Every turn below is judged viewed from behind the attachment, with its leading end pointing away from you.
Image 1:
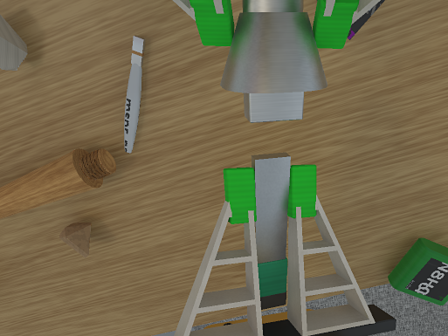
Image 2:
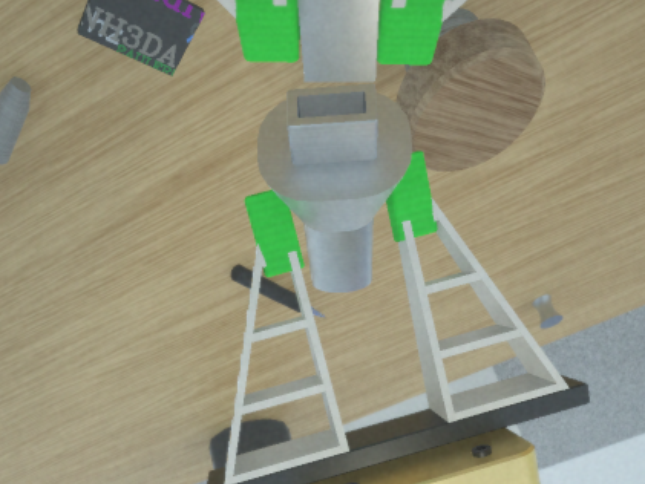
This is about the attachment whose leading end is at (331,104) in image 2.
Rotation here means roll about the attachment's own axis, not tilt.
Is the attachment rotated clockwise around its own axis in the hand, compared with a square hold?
no

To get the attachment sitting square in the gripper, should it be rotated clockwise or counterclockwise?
clockwise
